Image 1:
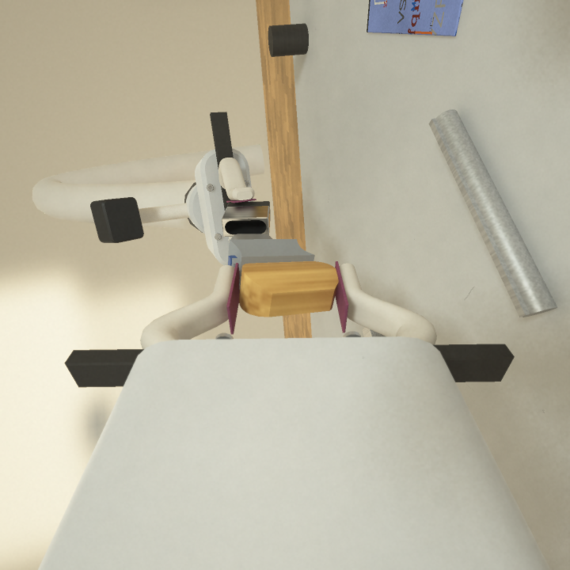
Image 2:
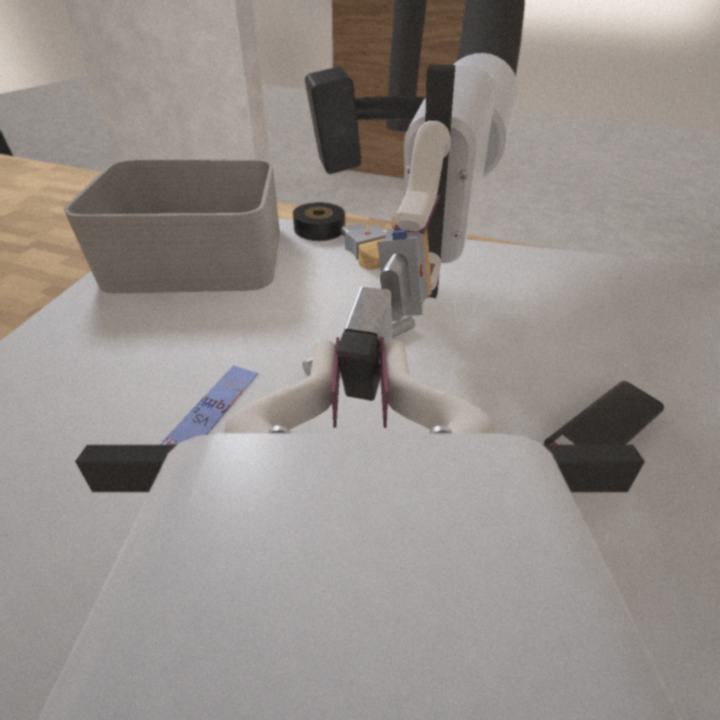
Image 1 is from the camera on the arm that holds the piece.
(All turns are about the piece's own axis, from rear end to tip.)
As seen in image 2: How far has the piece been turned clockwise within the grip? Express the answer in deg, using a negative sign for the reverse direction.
-10
